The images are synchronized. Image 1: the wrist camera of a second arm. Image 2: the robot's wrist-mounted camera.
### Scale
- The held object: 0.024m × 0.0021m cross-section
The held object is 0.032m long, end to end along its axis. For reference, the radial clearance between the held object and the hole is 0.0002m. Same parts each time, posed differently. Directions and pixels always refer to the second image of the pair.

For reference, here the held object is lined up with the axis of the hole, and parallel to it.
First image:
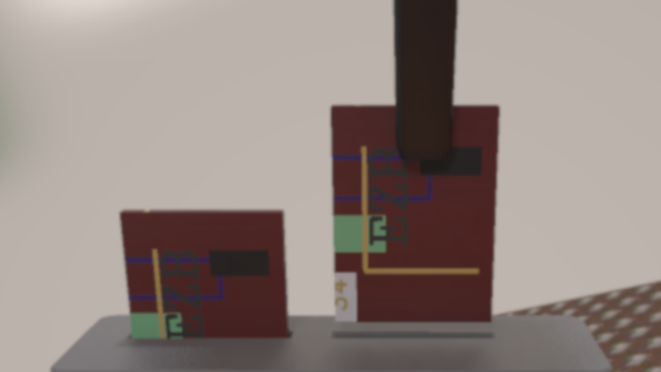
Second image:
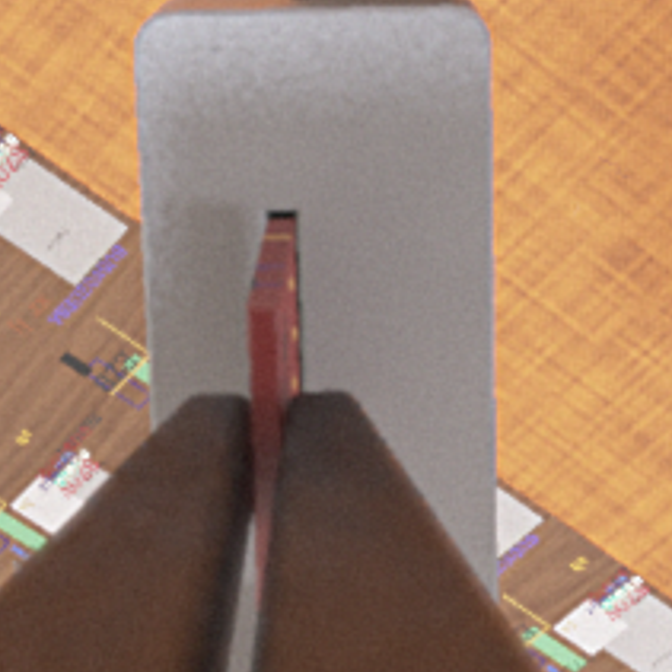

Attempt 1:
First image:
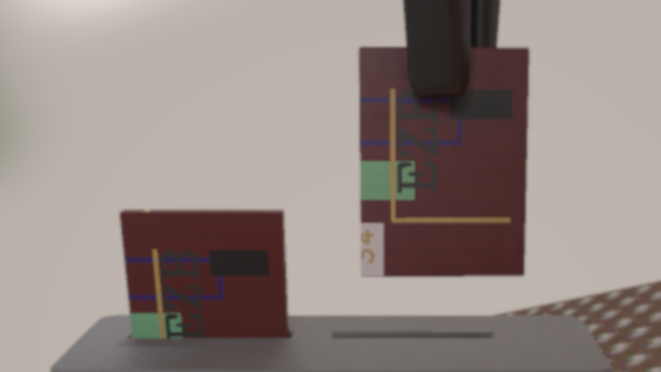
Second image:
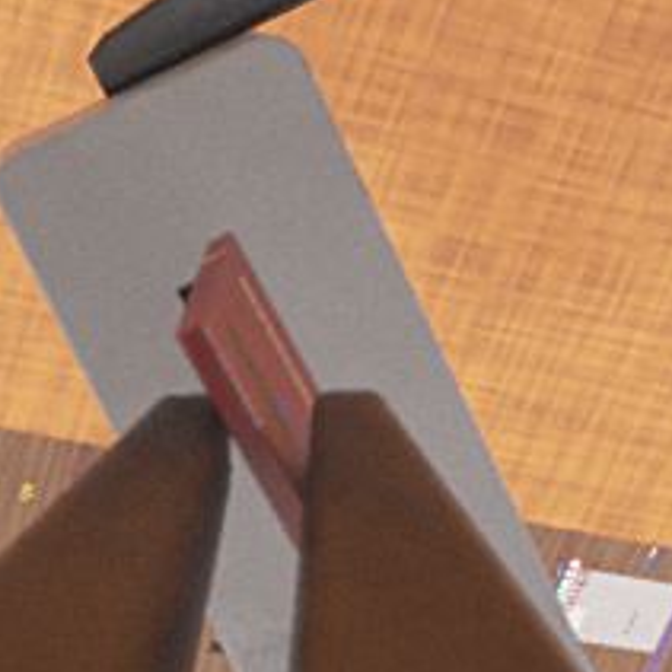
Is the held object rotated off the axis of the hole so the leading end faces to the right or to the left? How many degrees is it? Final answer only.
9.4° right
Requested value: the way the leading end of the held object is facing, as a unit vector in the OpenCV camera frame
[-0.04, -0.23, 0.97]
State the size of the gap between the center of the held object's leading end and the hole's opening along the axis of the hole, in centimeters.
1.04
